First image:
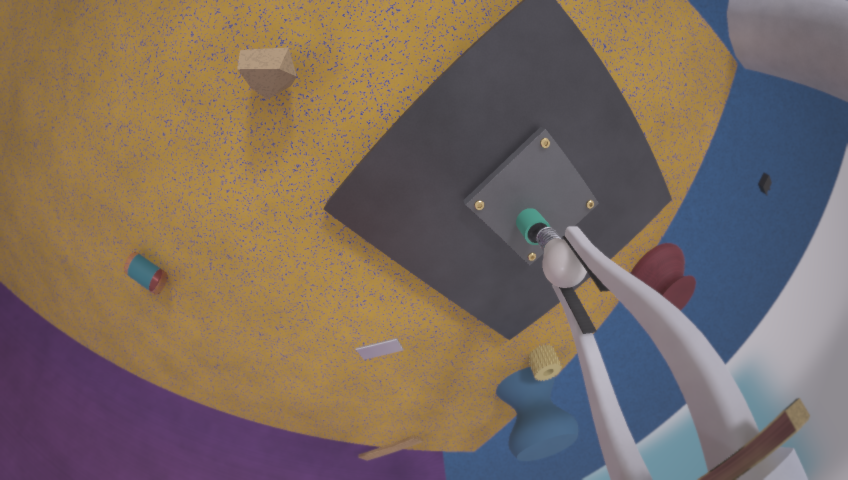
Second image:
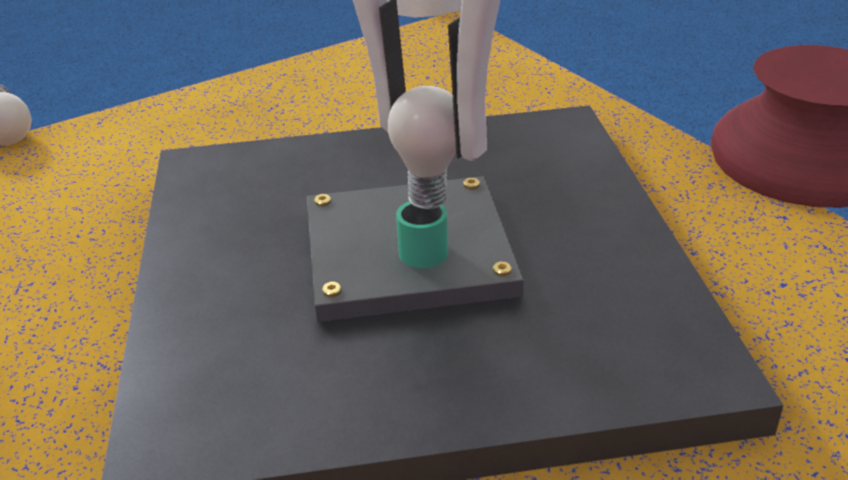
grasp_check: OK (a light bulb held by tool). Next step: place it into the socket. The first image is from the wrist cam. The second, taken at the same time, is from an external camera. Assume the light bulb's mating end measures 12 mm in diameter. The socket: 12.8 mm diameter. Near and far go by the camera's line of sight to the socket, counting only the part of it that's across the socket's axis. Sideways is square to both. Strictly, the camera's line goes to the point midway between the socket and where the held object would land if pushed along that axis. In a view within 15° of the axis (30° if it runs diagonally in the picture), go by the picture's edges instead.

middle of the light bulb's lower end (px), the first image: (545, 235)
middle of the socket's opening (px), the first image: (538, 232)
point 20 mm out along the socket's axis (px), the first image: (552, 252)
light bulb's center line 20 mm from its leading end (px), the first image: (560, 256)
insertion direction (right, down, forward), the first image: [-0.07, -0.51, 0.86]
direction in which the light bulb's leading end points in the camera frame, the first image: [-0.07, -0.55, 0.83]
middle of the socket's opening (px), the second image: (421, 213)
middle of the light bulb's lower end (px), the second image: (427, 198)
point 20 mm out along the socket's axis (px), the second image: (418, 157)
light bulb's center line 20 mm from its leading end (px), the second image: (427, 143)
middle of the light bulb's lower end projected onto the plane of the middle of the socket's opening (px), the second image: (427, 208)
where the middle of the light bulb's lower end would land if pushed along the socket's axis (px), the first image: (543, 232)
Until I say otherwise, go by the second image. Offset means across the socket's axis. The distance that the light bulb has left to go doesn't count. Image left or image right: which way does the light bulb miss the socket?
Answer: Image right
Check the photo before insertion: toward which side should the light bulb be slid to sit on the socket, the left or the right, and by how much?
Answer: The left, 1.9 mm
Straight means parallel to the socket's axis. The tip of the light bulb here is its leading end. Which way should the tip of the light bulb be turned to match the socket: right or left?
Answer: Right
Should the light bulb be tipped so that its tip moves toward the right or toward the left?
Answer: Its tip should move toward the right.
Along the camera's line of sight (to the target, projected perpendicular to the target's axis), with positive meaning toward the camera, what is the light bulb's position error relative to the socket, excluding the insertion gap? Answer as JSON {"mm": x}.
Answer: {"mm": -2.6}
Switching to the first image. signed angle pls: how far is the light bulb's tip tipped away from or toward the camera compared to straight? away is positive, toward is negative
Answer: -1.8°
